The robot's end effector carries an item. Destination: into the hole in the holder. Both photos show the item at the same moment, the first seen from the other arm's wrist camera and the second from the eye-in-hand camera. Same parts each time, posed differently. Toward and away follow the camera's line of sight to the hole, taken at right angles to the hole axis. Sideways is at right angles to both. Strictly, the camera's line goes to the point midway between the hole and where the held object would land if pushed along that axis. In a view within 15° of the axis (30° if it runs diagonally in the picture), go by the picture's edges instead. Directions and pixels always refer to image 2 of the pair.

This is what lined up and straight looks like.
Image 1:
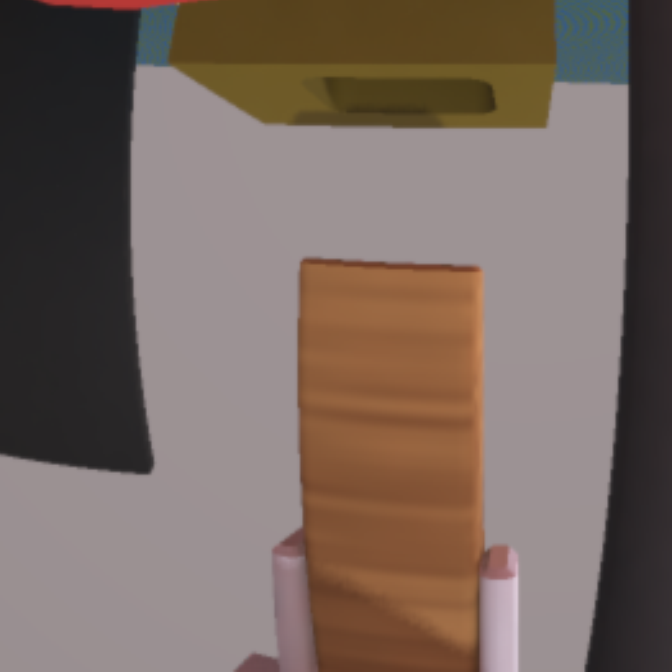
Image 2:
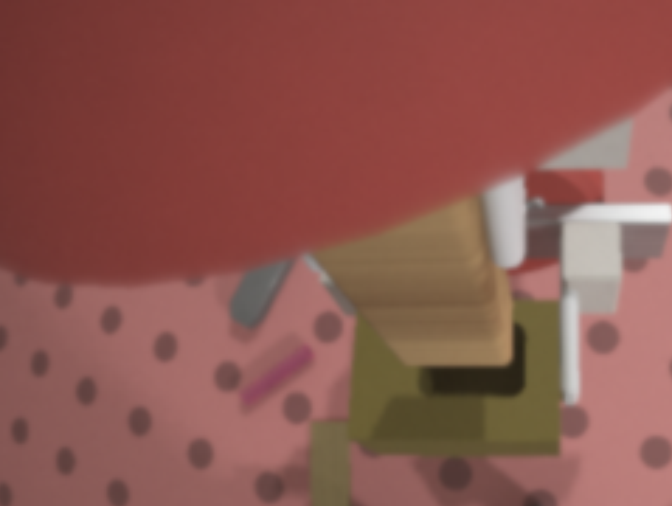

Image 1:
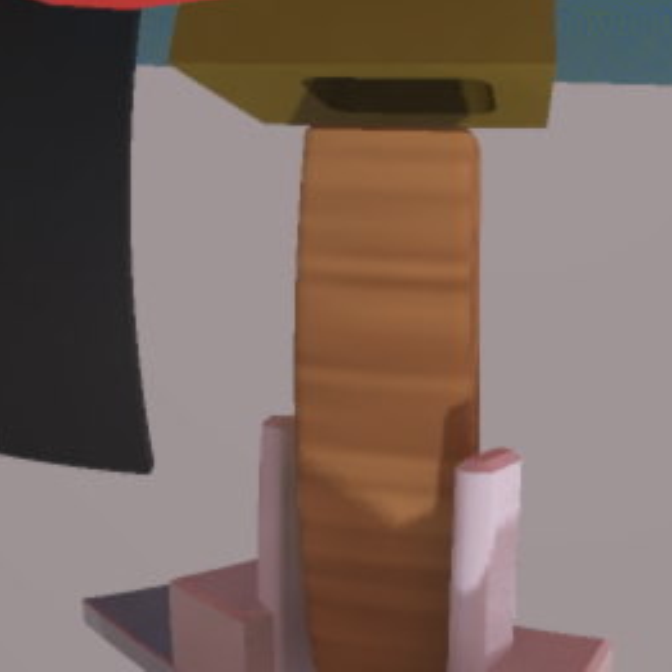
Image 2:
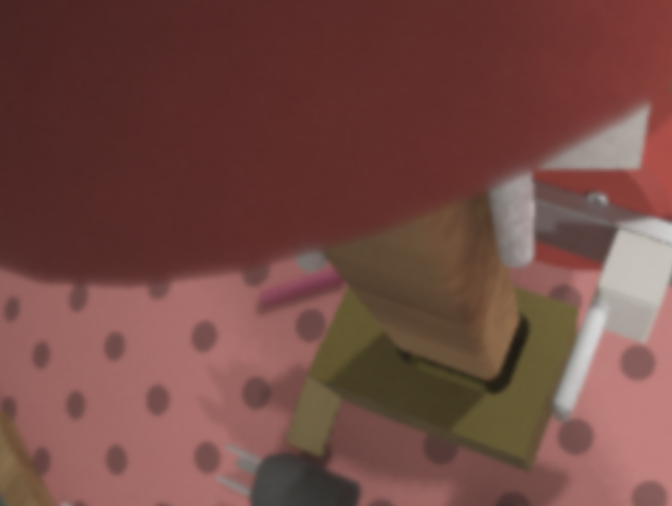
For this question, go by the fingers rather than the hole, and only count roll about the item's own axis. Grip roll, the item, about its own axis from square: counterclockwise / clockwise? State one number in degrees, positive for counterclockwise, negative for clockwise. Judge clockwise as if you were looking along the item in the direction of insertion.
-20
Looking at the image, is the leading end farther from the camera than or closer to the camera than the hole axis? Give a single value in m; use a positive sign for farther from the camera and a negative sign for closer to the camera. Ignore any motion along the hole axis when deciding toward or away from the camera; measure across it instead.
0.0003
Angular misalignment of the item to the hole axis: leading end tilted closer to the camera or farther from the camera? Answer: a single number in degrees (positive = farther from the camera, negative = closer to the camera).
0
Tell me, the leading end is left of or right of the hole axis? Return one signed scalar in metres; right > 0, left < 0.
-0.0004
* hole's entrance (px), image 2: (463, 338)
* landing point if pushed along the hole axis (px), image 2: (460, 337)
